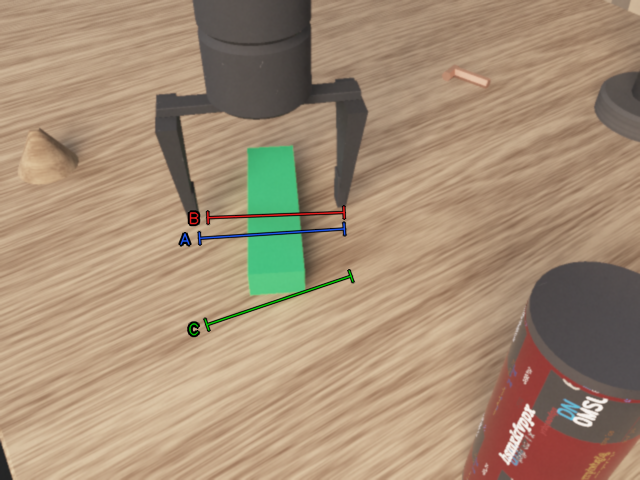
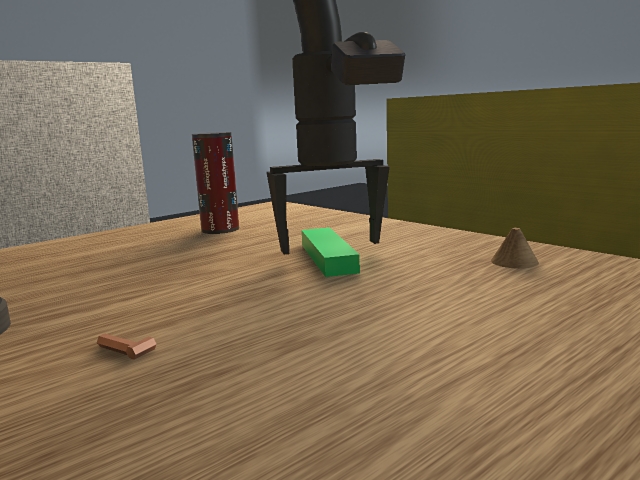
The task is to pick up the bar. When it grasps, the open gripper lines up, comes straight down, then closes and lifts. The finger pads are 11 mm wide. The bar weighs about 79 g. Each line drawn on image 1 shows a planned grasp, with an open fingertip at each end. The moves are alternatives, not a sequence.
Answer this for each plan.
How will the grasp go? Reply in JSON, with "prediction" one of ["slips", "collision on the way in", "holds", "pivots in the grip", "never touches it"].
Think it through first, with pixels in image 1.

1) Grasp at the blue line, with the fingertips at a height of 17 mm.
Open fingertips: [199, 238] and [344, 228]
Way in: clear.
The fingers overlap it by 3 mm from their tips.
Width at the pads: 34 mm
Once gripped, the pads press on it head-on.
Weight: about 79 g
Center of mass: [273, 213], 28 mm horizontally from the middle of where it's gripped
The pads can hold that.
Answer: {"prediction": "holds"}

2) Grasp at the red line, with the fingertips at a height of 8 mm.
Open fingertips: [207, 217] and [344, 212]
Way in: clear.
The fingers overlap it by 11 mm from their tips.
Width at the pads: 34 mm
Once gripped, the pads press on it head-on.
Weight: about 79 g
Center of mass: [273, 213], 0 mm horizontally from the middle of where it's gripped
The pads can hold that.
Answer: {"prediction": "holds"}
